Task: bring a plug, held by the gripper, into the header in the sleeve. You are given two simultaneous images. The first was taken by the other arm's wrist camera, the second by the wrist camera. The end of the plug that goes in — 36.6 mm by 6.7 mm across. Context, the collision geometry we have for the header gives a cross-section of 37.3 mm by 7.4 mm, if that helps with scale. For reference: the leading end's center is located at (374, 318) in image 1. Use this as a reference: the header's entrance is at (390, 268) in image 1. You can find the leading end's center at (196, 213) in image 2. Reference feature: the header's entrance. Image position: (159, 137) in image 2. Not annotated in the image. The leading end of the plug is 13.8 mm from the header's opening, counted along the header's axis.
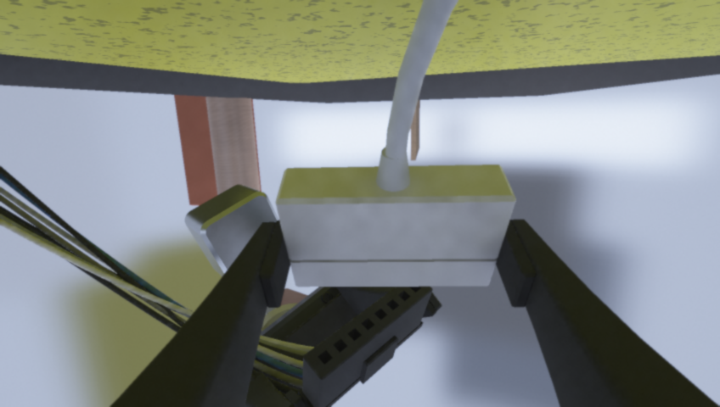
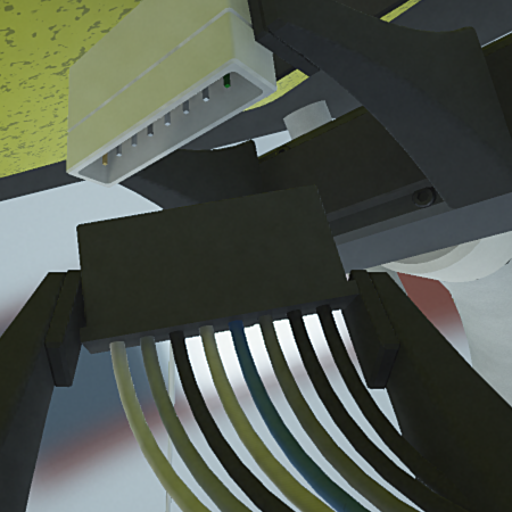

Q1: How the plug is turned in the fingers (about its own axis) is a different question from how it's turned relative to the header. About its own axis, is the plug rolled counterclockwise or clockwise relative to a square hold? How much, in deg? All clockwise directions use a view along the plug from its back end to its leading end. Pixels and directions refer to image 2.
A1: Counterclockwise, 1 degree

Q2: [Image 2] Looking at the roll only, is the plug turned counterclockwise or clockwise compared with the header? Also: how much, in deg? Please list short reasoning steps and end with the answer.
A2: Across its leading end, its midline runs from (79, 233) to (312, 194)
Matched to the header, that would run from (123, 259) to (294, 152)
So it's rolled about 44° clockwise
Answer: Clockwise, 44 degrees

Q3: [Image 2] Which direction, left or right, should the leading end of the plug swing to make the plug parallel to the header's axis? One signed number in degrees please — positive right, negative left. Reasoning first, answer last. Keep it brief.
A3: Leading end at (196, 213)
10 mm back along its center line: (209, 273)
If it were straight, that would be at (201, 275)
The difference has a component of 8.3 px right
At about 6.78 px/mm, that's 8.3 / 6.78 = 1.2 mm
Its back end leans asin(1.2 / 10) = 7° that way, so its leading end points left
Answer: 7

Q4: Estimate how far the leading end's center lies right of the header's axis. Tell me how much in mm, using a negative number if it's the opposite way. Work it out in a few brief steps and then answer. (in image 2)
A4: Leading end at (196, 213), header at (159, 137)
Gap along the axis ≈ 13.8 mm
Pushed straight in, it lands at (191, 136)
Its miss has a component of 32.4 px right
Scale that way ≈ 6.11 px/mm
Offset = 32.4 / 6.11 = 5.3 mm
Answer: 5.3

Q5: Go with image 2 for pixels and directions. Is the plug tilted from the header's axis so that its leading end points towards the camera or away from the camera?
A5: Away

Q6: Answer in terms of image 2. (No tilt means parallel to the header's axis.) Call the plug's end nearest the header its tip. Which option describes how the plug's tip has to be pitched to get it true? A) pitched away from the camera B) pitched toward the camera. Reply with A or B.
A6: B

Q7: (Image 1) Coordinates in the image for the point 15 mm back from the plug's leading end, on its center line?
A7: (366, 351)

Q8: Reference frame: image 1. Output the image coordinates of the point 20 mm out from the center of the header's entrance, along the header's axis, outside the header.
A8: (388, 318)

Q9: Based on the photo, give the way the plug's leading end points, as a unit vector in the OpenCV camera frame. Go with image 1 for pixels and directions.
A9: [0.11, -0.76, -0.64]

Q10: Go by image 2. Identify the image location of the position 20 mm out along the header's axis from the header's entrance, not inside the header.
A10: (164, 252)

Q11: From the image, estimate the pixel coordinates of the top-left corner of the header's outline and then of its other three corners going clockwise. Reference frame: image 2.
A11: (75, 173), (233, 69), (265, 92), (108, 184)

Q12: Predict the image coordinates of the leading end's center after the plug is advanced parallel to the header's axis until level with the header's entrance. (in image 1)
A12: (374, 283)
